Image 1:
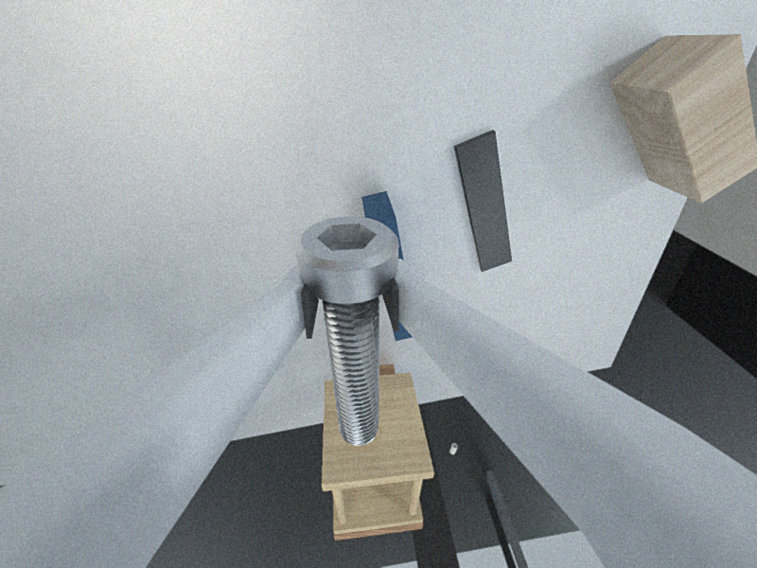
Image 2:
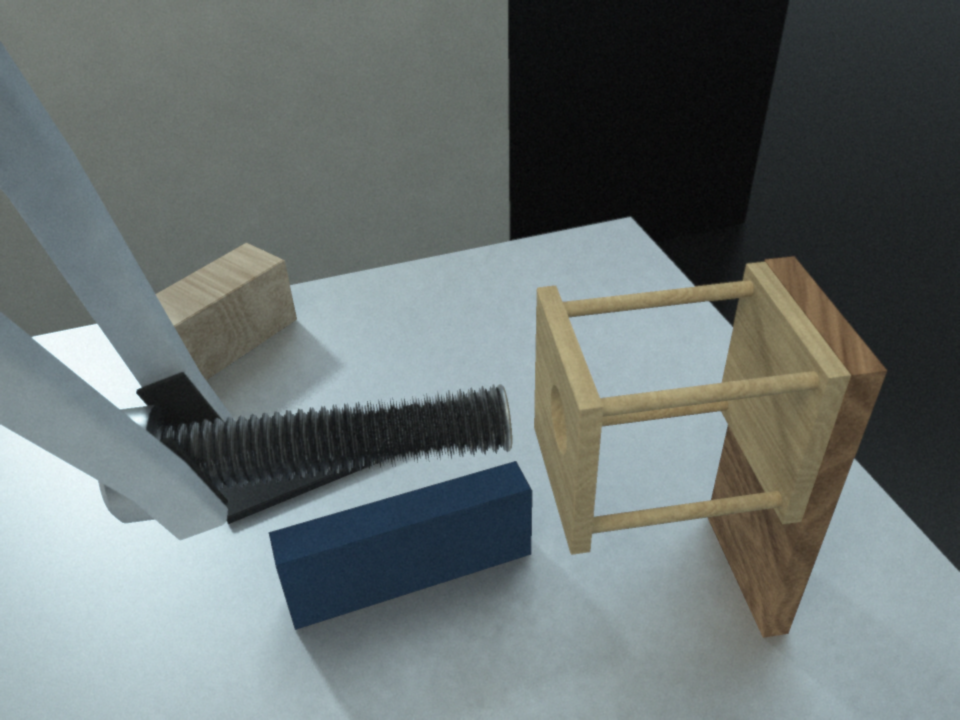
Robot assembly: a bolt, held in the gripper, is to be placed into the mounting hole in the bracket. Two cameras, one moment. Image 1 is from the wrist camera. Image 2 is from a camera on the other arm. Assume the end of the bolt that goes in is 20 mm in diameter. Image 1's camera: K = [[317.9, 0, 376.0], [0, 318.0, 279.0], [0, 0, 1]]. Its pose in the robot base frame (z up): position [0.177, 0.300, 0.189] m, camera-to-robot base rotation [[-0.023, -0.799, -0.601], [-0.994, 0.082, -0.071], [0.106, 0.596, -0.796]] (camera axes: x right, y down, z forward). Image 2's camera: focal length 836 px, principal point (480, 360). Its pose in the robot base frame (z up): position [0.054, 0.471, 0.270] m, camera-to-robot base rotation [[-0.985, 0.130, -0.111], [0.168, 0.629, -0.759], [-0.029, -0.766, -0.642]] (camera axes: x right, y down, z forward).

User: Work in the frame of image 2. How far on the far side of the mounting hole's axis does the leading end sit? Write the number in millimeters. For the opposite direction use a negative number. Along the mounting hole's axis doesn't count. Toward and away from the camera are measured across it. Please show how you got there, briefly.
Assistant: Image 2: leading end at (506, 417), mounting hole at (558, 419)
Image 1: leading end at (359, 427), mounting hole at (362, 432)
Let g be the gap along the axis, d the offset away from image 2's camera, and s the offset downward in image 2
s ≈ -2.6 mm
In image 2 it looks 14.4 mm out along the axis: 0.98 g + 0.18 d = 14.4
In image 1 it looks -1.4 mm across the axis (right is positive): 0.7 d - 0.71 s = -1.4
Solving: g = 15.5 mm, d = -4.6 mm
=> -4.6
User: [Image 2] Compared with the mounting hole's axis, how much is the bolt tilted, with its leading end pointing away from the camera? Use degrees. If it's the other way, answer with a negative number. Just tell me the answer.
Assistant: 0
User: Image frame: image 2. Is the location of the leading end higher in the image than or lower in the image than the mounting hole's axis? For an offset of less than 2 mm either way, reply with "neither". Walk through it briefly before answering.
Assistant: Leading end at (506, 417), mounting hole at (558, 419)
Gap along the axis ≈ 15.5 mm
Pushed straight in, it lands at (560, 410)
Its miss has a component of 9.0 px toward the top of the picture
Scale that way ≈ 3.48 px/mm
Offset = 9.0 / 3.48 = 2.6 mm
=> higher
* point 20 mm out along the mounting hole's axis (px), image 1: (361, 412)
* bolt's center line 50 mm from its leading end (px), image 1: (355, 362)
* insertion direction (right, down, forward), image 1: [0.01, 0.80, 0.60]
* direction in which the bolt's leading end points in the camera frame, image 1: [0.00, 0.80, 0.60]
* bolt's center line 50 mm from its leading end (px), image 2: (329, 439)
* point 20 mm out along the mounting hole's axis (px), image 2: (490, 428)
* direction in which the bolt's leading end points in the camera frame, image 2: [0.99, -0.12, 0.09]
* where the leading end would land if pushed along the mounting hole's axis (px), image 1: (360, 442)
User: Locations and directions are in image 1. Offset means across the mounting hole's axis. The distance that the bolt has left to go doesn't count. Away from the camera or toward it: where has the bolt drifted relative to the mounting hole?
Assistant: Toward it
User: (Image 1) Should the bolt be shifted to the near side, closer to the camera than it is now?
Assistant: No
